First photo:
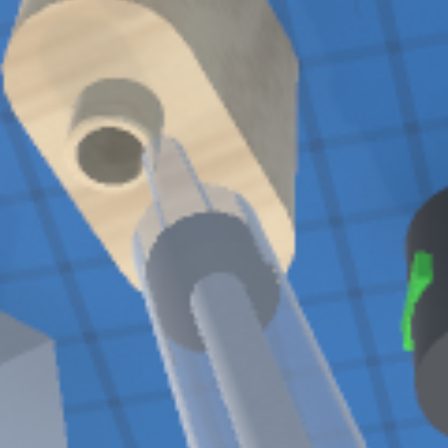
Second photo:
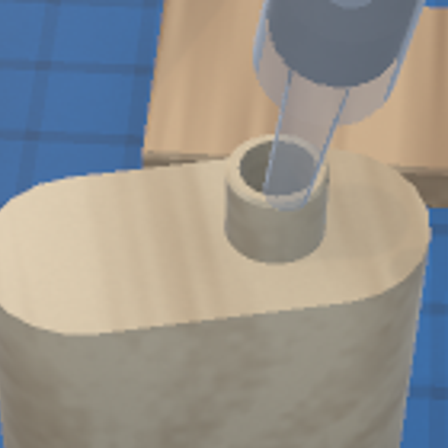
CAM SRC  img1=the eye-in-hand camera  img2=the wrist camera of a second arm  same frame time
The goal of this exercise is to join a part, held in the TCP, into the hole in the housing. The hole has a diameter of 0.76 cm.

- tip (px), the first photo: (163, 155)
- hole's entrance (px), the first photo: (111, 156)
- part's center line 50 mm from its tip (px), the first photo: (260, 408)
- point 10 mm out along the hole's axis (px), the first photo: (100, 212)
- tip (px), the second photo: (286, 190)
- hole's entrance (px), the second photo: (277, 168)
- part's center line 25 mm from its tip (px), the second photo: (334, 31)
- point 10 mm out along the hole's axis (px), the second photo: (281, 85)
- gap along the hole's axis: 3 mm
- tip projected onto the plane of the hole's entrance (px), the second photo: (285, 215)
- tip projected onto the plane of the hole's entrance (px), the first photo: (165, 138)
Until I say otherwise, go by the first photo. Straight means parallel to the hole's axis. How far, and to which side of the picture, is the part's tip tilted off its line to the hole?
11° to the left
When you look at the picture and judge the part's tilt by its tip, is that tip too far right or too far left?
The tip is too far left.
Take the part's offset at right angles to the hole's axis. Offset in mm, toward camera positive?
3 mm
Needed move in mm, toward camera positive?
-3 mm
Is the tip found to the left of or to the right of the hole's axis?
right
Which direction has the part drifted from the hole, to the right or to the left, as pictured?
It has drifted to the right.
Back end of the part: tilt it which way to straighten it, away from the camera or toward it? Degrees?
Away from the camera, 13°
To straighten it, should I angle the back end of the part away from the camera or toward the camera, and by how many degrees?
Away from the camera, 13 degrees
